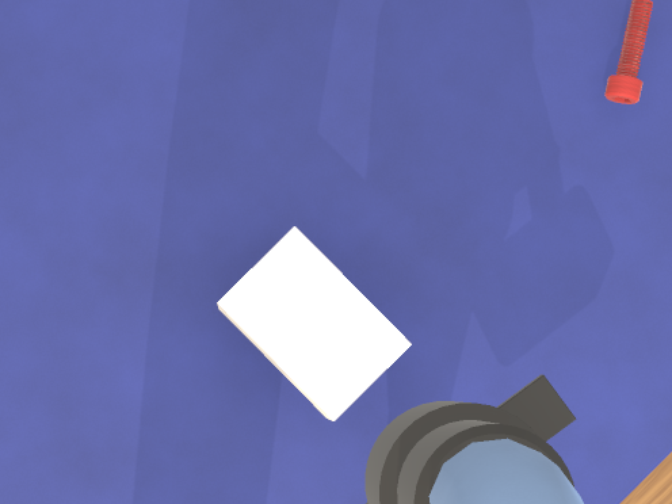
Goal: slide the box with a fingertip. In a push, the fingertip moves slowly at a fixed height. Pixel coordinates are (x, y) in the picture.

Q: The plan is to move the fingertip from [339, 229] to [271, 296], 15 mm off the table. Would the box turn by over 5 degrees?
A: Yes
